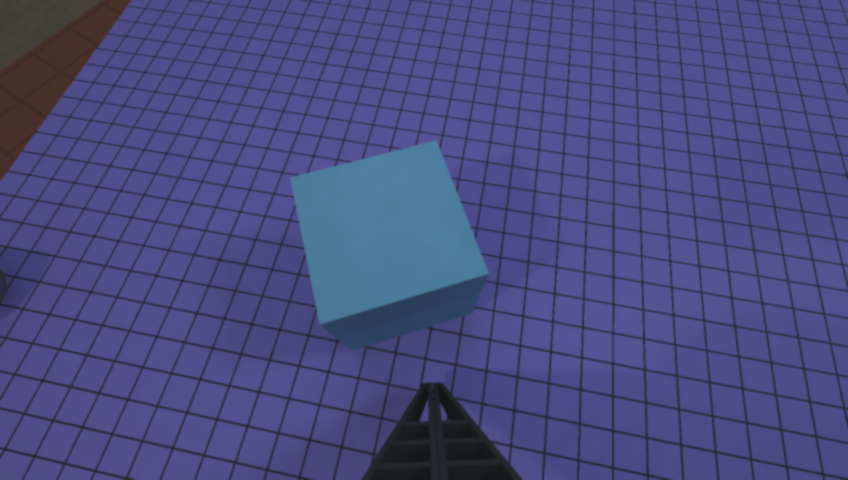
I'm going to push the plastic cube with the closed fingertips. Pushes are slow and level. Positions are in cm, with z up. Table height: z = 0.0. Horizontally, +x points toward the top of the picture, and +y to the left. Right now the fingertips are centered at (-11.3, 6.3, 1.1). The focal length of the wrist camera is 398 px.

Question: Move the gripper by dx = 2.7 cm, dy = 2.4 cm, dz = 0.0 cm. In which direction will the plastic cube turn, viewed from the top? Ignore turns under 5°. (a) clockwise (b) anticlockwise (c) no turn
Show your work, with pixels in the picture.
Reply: The push goes from (432, 390) to (369, 314).
In the picture, it goes mostly up.
The center of mass is at (390, 253). Projected to the push's height, it's at (393, 266).
The push's line passes left of the center of mass.
Pushing up, left of the center of mass, turns it clockwise.
Answer: a

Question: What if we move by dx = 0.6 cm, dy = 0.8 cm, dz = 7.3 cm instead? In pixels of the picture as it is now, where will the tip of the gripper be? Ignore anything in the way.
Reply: (395, 336)

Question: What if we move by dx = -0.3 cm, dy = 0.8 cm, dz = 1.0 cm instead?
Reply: (408, 398)

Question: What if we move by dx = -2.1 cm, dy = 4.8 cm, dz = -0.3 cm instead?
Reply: (292, 457)

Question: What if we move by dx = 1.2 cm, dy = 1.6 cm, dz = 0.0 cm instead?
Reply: (388, 355)

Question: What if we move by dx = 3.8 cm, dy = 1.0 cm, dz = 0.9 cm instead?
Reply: (403, 279)

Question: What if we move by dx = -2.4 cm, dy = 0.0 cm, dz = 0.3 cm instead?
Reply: (434, 469)
